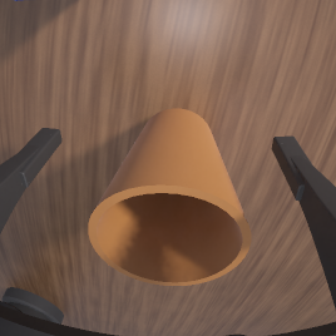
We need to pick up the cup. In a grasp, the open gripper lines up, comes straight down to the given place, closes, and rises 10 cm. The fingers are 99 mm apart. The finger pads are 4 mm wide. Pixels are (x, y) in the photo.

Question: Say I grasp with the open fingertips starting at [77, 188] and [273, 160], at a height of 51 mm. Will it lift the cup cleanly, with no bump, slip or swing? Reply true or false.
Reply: true
